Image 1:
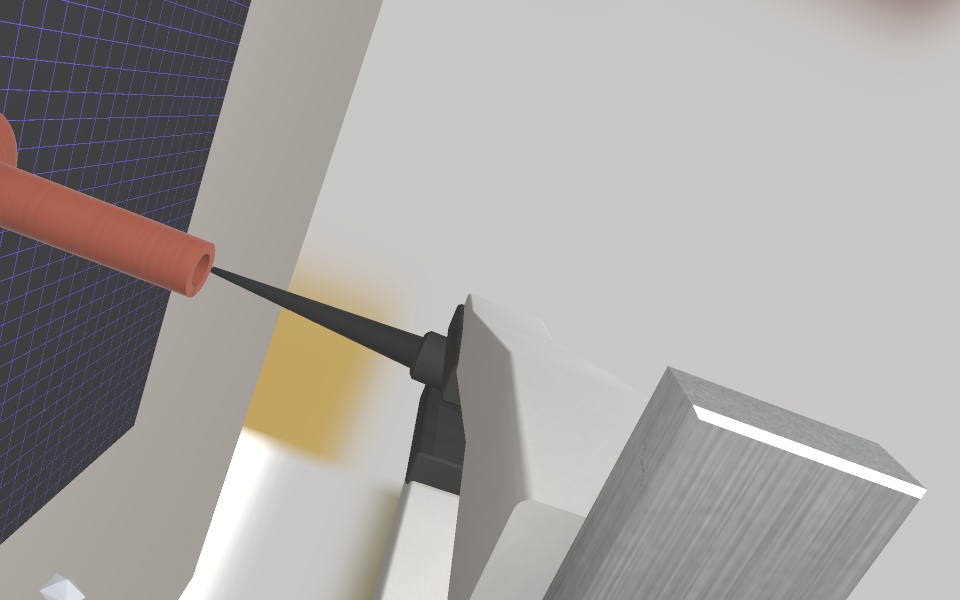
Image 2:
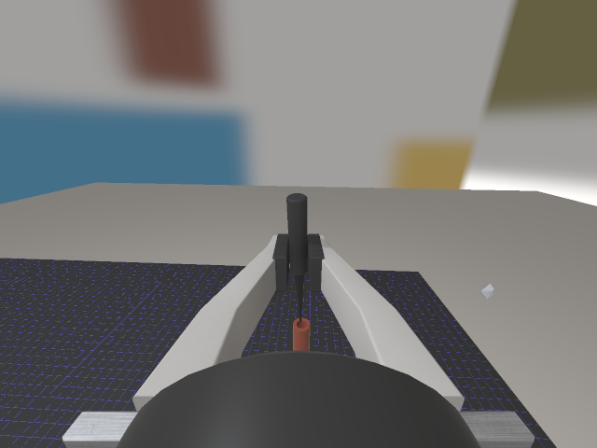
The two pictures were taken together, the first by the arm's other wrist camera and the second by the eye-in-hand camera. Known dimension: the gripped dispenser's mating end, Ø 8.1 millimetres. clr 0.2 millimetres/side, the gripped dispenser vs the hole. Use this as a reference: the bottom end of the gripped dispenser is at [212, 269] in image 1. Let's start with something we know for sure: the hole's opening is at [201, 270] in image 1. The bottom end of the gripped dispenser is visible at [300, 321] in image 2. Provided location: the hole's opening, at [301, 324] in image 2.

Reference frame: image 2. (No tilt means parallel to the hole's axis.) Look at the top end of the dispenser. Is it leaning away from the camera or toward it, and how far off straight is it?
Toward the camera, 8 degrees
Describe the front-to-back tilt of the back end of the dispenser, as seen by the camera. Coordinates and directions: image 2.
Leaning toward the camera
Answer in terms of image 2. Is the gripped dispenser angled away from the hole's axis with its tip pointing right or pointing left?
right
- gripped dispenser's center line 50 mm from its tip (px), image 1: [402, 346]
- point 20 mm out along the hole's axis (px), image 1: [280, 300]
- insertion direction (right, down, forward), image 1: [-0.93, -0.36, -0.09]
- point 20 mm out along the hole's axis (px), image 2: [302, 304]
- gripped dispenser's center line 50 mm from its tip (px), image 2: [299, 274]
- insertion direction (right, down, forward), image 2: [-0.01, 0.93, 0.37]
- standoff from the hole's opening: 2.4 mm
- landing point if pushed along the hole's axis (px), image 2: [300, 323]
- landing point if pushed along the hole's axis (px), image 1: [203, 266]
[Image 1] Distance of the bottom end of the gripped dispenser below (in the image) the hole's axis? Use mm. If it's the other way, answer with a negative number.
-1.1
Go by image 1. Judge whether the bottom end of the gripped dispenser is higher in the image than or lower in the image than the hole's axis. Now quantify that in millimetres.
higher, 1.1 mm
